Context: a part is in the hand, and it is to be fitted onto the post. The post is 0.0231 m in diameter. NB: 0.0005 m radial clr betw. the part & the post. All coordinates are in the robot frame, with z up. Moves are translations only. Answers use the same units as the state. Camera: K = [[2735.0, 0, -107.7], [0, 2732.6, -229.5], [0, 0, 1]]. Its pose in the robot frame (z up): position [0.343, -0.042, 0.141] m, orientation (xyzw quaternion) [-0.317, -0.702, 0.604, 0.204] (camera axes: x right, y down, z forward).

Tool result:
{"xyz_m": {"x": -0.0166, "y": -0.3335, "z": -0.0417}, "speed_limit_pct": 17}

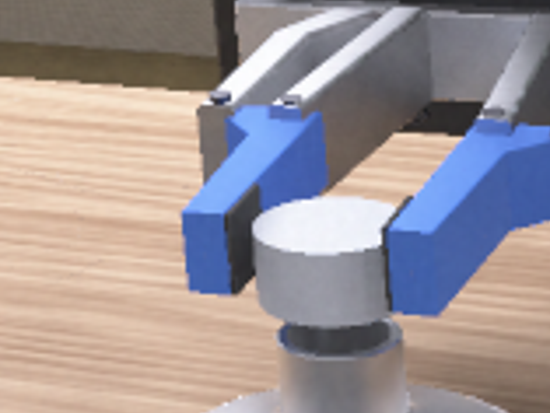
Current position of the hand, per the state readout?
{"x": -0.0166, "y": -0.3335, "z": -0.0417}
